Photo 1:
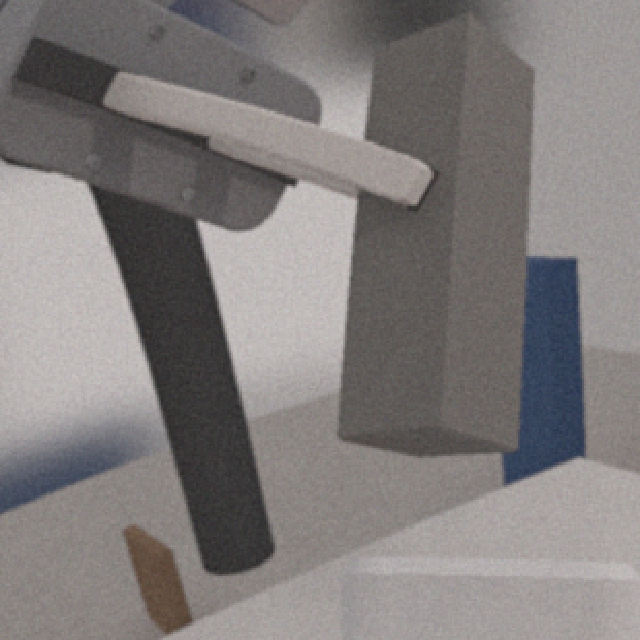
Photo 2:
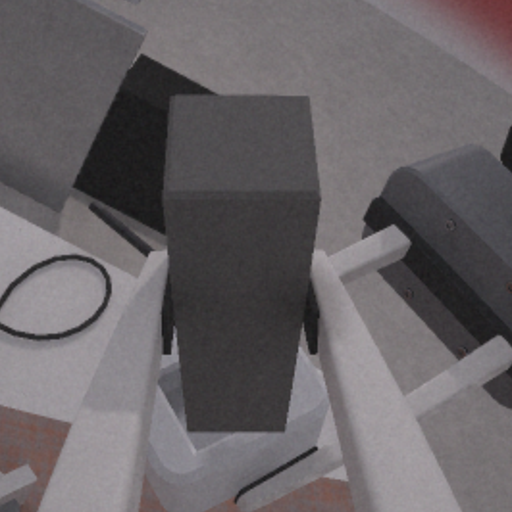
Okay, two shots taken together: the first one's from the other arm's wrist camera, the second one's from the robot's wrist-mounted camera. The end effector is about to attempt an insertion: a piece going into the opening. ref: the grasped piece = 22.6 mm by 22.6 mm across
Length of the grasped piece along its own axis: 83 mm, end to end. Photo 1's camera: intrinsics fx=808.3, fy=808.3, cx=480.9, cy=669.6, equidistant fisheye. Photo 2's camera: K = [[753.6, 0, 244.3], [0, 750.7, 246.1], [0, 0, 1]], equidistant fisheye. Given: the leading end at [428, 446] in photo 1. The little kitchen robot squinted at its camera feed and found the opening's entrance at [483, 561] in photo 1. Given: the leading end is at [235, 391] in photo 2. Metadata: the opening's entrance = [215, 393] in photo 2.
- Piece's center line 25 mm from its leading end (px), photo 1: [436, 311]
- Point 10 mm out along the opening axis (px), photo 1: [485, 503]
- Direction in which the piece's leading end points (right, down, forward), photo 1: [-0.05, 0.99, 0.11]
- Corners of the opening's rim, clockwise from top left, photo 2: [155, 376], [232, 340], [276, 409], [196, 449]
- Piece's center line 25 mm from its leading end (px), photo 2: [236, 338]
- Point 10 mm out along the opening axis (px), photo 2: [215, 376]
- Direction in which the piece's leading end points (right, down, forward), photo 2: [-0.02, 0.62, 0.79]
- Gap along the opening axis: 20 mm
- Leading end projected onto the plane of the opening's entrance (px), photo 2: [233, 424]
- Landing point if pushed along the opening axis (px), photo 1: [425, 560]
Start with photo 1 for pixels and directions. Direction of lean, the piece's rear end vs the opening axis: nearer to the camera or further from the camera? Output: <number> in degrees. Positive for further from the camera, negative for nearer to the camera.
+0.2
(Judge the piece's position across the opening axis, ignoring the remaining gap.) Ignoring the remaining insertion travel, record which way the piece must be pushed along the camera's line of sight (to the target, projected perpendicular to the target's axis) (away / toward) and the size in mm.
Toward, 2 mm
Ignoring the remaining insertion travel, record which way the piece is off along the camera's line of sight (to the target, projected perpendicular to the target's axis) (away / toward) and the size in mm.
Away, 2 mm
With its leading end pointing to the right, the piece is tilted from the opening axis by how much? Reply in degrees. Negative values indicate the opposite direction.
-1.5
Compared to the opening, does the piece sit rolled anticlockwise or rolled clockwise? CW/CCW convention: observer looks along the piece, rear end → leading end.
Clockwise
